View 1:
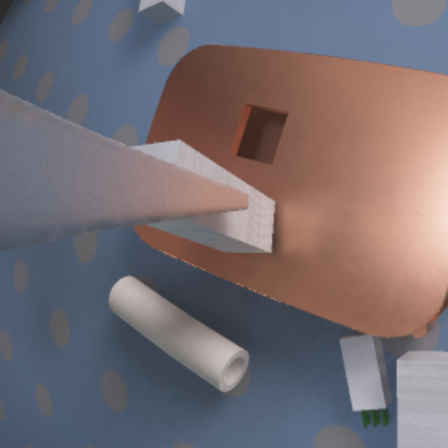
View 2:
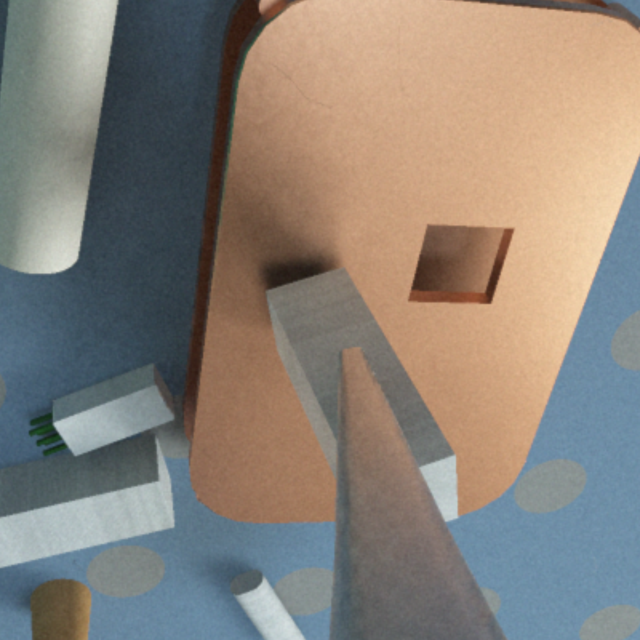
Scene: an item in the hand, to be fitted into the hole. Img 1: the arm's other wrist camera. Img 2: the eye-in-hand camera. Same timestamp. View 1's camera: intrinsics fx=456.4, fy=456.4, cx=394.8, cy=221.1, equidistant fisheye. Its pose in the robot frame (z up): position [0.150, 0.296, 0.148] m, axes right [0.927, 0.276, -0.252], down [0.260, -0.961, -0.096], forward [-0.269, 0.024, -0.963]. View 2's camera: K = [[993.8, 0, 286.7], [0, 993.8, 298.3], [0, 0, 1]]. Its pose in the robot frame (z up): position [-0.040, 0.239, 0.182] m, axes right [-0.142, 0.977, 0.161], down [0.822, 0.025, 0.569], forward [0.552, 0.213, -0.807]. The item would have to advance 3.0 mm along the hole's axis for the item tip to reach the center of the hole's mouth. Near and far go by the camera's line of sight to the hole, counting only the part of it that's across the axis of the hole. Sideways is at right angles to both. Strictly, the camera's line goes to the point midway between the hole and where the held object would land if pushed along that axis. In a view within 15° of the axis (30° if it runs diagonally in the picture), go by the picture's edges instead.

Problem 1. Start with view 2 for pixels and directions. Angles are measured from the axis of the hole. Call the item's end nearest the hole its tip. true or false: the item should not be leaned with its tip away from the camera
false
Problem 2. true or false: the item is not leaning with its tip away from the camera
true
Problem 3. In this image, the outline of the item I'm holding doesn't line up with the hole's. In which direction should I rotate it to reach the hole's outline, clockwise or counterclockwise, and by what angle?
Clockwise, 17.1°.
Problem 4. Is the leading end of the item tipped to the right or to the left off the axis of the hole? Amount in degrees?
left, 6.1°
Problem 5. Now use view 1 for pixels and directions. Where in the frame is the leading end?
[250, 227]
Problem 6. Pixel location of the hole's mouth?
[258, 133]
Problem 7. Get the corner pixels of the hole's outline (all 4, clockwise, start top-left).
[245, 103], [289, 111], [272, 165], [229, 154]
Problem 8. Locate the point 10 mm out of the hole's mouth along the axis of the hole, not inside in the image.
[241, 124]
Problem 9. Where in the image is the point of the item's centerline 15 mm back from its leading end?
[226, 216]
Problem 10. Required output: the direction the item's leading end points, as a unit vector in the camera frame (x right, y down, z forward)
[0.18, 0.22, 0.96]
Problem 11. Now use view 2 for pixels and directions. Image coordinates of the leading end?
[310, 309]
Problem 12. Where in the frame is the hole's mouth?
[460, 265]
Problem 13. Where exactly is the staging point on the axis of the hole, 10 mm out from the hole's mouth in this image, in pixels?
[475, 293]
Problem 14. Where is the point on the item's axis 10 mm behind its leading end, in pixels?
[326, 341]
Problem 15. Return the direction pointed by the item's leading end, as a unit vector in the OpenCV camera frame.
[-0.29, -0.60, 0.75]
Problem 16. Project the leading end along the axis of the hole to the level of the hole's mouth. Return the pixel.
[307, 301]
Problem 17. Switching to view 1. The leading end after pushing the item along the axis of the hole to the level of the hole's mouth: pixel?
[255, 228]
